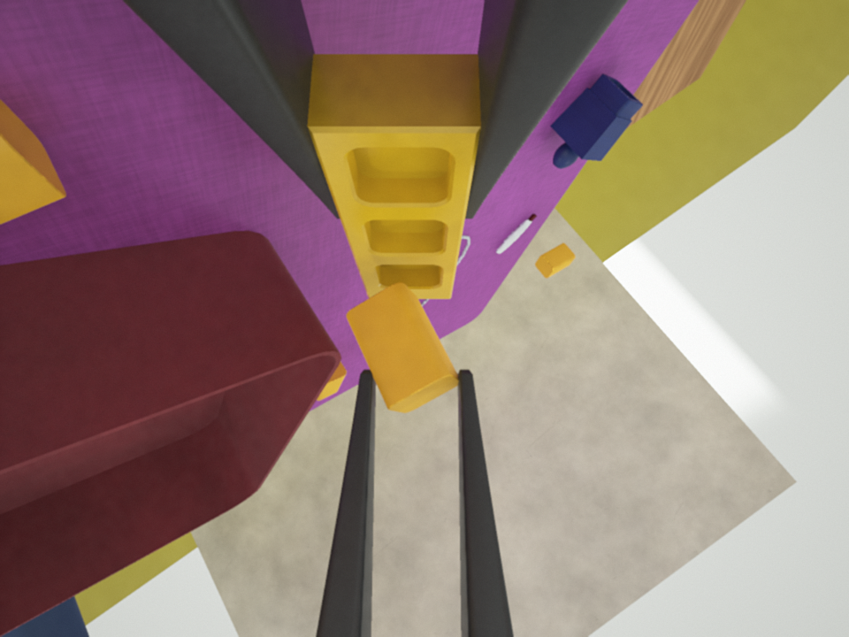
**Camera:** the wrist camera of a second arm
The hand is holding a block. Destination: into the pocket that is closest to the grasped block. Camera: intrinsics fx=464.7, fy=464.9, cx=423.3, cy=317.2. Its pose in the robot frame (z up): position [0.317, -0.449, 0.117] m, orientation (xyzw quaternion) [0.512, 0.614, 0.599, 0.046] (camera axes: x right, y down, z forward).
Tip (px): (382, 306)
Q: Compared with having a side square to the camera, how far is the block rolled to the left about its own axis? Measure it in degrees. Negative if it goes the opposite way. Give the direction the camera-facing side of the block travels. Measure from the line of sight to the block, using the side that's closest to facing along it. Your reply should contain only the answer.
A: 11.2
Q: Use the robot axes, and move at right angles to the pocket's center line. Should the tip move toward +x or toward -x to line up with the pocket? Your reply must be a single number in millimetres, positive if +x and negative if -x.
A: 0.8
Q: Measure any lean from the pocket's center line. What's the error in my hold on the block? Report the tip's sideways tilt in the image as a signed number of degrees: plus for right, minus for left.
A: -25.2°
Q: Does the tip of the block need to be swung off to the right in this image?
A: Yes.
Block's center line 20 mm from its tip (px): (409, 359)
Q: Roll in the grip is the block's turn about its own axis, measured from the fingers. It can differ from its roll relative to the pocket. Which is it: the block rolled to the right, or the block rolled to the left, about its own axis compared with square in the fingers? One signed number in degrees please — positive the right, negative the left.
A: -17.3
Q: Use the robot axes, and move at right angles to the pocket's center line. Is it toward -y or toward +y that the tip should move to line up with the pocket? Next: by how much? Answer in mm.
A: +y, 9.0 mm
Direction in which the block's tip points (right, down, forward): [-0.43, -0.83, 0.35]
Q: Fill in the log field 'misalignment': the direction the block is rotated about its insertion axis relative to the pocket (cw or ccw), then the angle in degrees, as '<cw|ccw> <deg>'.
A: ccw 15.8
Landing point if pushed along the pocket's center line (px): (383, 271)
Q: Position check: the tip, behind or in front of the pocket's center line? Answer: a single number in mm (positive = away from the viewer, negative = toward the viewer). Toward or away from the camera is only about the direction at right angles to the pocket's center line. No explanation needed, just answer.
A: -5.3
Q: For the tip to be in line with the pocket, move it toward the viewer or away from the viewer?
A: Away
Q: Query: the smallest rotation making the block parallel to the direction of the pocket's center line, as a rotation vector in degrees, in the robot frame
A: [18, 19, 2]
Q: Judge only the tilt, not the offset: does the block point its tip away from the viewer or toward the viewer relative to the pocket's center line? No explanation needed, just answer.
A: Away
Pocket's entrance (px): (409, 277)
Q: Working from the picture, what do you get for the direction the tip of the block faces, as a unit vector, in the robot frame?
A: [-0.04, 0.14, -0.99]
